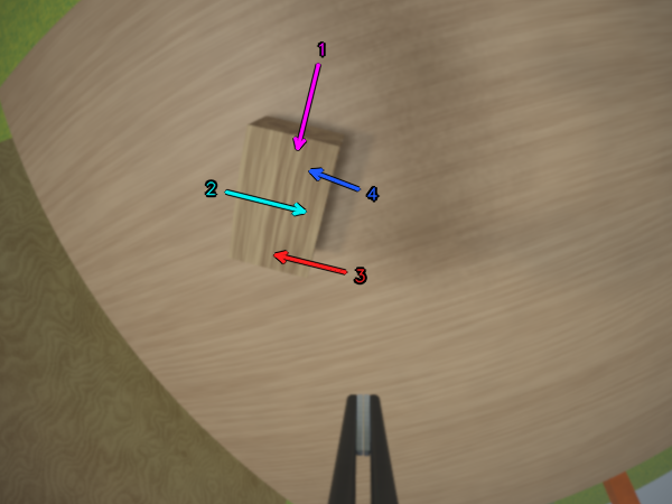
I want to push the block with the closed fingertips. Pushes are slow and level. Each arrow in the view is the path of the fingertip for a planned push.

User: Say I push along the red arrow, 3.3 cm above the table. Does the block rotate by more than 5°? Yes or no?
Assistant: Yes
